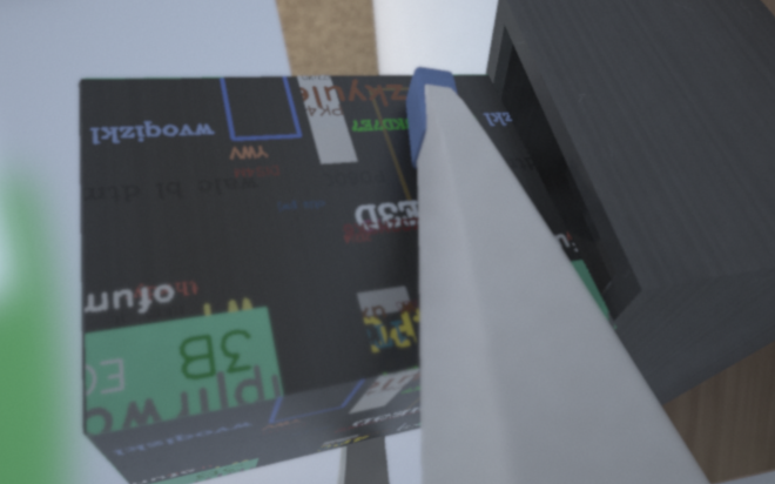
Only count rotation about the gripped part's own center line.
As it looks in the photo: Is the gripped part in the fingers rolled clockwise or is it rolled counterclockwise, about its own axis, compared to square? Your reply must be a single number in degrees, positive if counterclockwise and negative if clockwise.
-12
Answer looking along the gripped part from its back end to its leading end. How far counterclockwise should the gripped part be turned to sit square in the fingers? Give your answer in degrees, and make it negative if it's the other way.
12
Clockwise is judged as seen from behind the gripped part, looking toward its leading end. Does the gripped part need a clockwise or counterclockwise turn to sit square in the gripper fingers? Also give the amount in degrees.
counterclockwise, 12°
